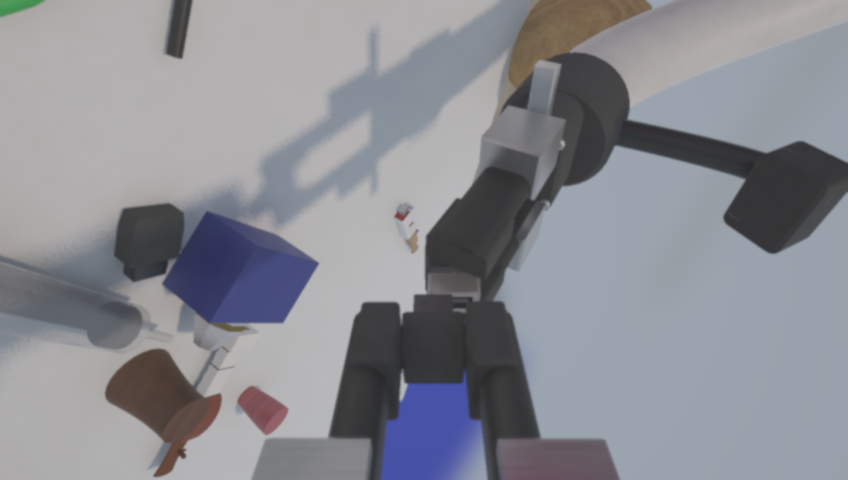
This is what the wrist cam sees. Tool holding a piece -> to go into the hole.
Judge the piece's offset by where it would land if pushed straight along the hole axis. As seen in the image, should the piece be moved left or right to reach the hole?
Right
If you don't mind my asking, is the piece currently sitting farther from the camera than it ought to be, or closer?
closer
